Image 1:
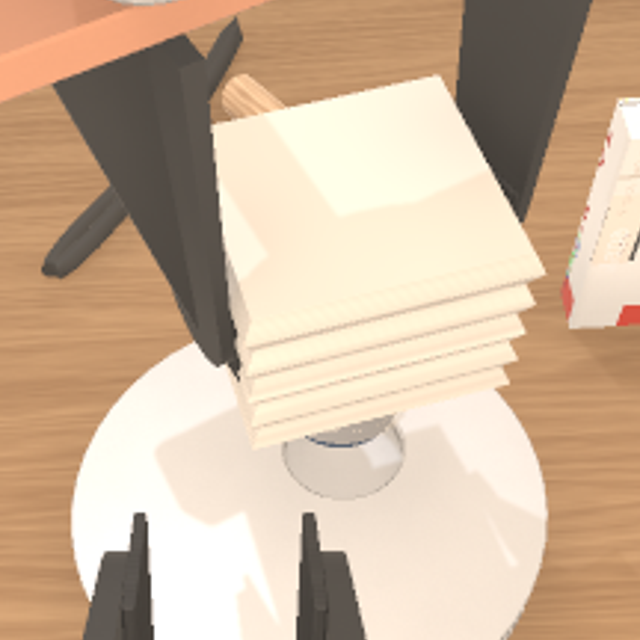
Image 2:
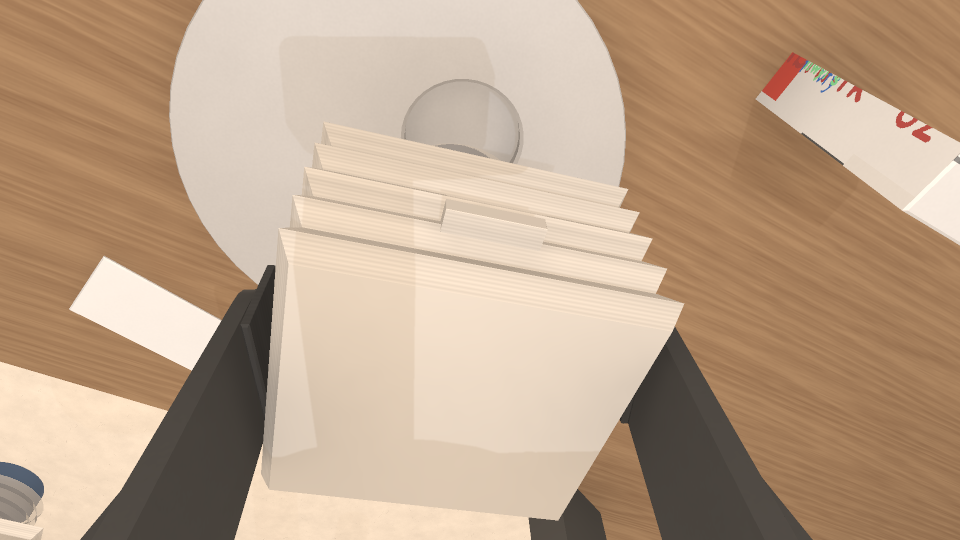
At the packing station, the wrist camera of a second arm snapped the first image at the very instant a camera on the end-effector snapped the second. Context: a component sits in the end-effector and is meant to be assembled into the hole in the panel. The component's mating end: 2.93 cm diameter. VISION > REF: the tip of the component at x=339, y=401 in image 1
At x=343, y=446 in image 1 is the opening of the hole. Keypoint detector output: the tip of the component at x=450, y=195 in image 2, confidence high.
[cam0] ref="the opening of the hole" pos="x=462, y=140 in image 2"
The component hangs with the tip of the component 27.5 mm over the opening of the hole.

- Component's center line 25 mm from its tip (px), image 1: x=343, y=340
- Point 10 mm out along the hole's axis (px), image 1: x=343, y=425
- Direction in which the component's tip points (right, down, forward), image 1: [0.03, 0.45, 0.89]
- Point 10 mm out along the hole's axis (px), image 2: x=463, y=154
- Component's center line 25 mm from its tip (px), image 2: x=450, y=251
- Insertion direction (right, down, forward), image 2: [-0.04, -0.56, 0.83]
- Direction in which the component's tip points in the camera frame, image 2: [-0.04, -0.60, 0.80]
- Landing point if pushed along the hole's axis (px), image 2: x=450, y=152
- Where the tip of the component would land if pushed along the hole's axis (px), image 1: x=339, y=460
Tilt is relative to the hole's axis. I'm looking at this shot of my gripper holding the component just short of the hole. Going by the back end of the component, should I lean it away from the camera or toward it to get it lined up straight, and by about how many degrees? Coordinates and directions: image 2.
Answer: Toward the camera, 3°
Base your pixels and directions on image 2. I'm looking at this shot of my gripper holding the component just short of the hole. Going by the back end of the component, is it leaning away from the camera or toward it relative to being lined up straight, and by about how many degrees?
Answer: Away from the camera, 3°
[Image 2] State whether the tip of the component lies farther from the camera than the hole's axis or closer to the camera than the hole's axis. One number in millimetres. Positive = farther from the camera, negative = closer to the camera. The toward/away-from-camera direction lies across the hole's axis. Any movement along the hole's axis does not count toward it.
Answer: 3.5
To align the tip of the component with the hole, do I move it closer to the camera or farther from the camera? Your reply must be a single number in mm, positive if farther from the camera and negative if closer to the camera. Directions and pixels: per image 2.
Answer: -3.5
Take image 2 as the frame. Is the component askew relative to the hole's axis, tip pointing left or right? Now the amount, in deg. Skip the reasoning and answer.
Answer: 0 degrees
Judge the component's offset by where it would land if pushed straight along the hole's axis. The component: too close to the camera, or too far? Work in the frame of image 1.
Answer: Too close
